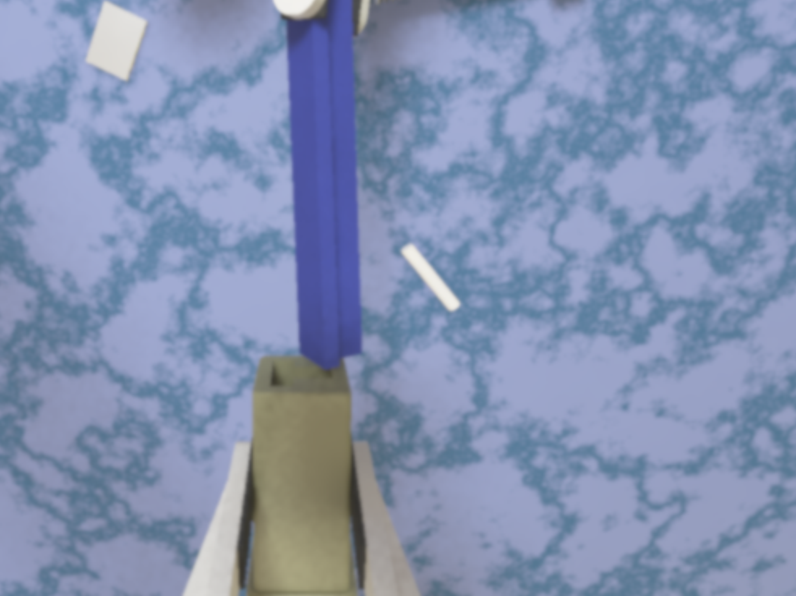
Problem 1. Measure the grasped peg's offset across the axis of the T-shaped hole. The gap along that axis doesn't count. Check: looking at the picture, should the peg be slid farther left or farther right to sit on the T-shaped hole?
Farther left

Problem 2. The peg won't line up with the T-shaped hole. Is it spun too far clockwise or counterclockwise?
It's spun 27° too far counterclockwise.

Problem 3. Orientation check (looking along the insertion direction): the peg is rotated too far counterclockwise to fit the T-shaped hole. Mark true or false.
True

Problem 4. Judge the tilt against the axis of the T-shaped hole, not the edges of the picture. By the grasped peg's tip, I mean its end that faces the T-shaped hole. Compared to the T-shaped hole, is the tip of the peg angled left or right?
Right.

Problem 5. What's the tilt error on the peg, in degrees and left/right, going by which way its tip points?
2° right

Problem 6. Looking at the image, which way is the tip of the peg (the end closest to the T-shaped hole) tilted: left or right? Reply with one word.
right

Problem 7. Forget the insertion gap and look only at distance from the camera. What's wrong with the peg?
Too far from the camera.

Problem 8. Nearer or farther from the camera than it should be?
farther

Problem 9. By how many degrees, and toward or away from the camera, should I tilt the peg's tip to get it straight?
2 degrees, away from the camera.
